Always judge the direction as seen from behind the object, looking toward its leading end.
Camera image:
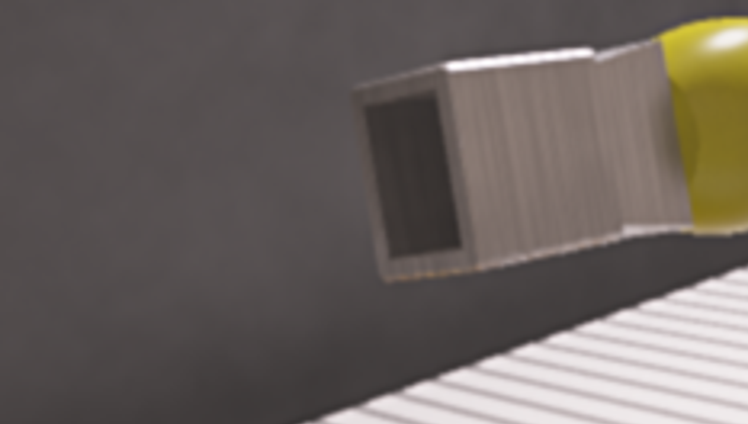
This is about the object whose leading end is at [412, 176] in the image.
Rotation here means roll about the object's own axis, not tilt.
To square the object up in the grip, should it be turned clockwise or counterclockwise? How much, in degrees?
Counterclockwise, 11.3°
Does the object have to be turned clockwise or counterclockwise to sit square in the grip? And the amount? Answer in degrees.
Counterclockwise, 11.3°
